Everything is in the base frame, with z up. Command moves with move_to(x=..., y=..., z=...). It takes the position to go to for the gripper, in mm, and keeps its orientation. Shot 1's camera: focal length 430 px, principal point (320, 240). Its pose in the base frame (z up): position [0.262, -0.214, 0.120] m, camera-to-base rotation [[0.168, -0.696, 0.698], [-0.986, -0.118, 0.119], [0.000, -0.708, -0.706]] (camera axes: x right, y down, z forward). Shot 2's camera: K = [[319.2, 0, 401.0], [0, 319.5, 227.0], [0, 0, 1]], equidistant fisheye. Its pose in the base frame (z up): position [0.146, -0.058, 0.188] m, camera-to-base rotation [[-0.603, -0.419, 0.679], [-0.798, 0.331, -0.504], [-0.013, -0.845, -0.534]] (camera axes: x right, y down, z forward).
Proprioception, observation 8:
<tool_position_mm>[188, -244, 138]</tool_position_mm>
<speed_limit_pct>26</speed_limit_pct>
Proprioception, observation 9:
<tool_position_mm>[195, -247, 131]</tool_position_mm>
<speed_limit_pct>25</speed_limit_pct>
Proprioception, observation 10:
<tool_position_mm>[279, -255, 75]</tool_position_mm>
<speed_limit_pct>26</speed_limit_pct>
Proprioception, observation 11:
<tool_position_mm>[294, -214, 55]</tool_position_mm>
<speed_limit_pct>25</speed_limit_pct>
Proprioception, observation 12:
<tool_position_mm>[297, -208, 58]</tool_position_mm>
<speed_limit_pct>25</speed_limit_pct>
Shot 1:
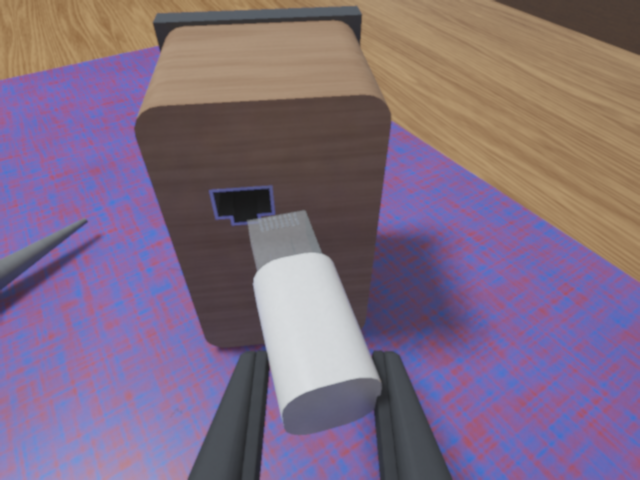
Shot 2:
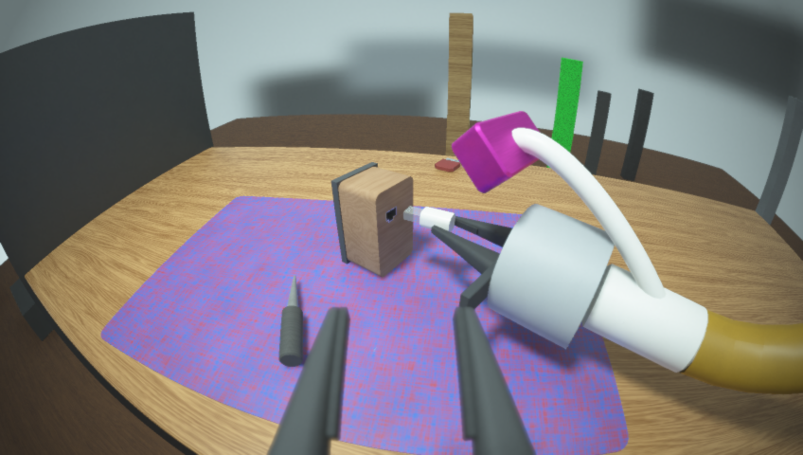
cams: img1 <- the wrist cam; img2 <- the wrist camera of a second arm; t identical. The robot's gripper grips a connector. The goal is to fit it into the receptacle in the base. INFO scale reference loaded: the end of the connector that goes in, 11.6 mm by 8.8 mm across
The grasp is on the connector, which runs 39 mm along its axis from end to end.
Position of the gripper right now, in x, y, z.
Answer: [297, -208, 58]
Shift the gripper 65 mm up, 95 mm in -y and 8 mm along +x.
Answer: move_to(x=305, y=-303, z=123)
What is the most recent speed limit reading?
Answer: 25%
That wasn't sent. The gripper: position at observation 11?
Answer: [294, -214, 55]
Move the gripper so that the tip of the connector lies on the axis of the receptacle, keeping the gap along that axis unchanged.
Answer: move_to(x=295, y=-201, z=57)
